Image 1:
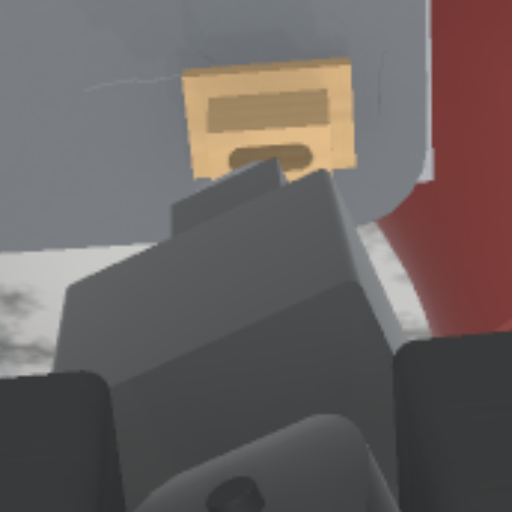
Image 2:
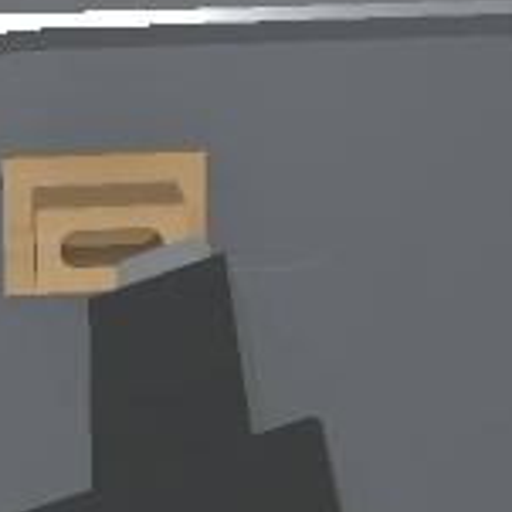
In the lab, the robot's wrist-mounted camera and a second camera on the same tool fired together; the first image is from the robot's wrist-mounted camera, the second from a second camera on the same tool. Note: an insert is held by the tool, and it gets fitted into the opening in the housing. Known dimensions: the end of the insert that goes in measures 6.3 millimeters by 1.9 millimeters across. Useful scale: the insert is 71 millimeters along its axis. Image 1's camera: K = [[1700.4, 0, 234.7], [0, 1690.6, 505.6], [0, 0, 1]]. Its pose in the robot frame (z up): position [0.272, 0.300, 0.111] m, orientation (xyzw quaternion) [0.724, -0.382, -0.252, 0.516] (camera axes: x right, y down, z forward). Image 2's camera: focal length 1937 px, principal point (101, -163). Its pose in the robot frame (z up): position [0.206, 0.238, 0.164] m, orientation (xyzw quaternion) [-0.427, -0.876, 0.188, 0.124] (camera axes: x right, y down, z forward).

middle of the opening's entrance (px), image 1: (270, 159)
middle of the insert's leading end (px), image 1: (232, 183)
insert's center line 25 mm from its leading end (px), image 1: (242, 290)
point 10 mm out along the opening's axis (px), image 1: (270, 224)
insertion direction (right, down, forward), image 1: [0.02, -0.65, 0.76]
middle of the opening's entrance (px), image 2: (112, 248)
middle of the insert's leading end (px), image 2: (163, 259)
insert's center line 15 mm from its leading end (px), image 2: (175, 391)
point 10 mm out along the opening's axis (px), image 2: (125, 293)
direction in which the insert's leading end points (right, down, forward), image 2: [-0.01, -0.29, 0.96]
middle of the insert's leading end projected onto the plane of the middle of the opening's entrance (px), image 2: (158, 245)
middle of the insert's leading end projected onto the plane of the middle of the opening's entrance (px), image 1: (233, 163)

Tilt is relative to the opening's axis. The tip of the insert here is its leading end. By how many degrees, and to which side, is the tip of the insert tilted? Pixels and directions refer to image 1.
2° to the left

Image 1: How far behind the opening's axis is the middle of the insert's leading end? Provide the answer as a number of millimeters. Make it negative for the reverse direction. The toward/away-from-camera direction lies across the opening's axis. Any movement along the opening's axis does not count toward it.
0.4

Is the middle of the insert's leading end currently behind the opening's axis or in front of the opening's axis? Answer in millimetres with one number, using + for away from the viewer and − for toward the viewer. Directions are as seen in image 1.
0.4

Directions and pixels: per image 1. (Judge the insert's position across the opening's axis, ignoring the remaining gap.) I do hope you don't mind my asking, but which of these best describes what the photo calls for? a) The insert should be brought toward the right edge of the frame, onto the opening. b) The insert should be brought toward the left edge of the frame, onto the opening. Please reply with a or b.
a

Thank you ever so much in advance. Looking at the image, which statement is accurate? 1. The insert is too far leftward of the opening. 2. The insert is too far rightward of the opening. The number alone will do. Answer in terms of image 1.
1

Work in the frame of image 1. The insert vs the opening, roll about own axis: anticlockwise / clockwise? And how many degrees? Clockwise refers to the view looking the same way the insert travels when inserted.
anticlockwise, 20°

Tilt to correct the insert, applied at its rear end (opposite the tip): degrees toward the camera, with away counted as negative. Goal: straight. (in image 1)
-13°

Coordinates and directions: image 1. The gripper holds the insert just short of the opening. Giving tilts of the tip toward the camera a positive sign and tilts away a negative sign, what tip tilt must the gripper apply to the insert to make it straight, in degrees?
+13°
